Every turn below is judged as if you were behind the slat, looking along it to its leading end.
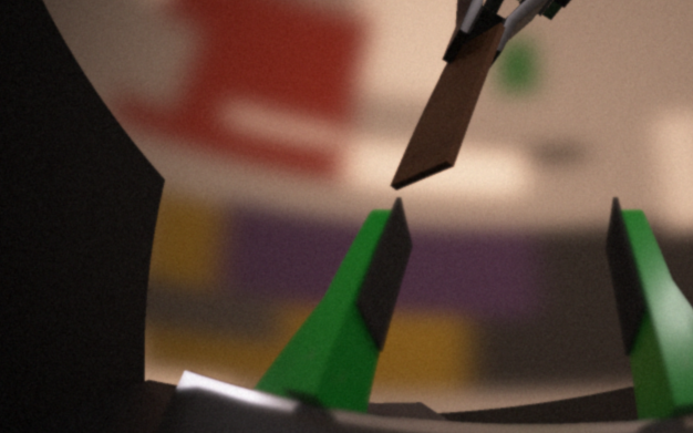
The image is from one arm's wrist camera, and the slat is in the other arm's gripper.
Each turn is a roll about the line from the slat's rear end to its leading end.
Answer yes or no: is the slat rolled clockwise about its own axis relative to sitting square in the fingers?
No
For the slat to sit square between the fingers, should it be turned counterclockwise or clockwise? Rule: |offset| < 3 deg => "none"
Clockwise
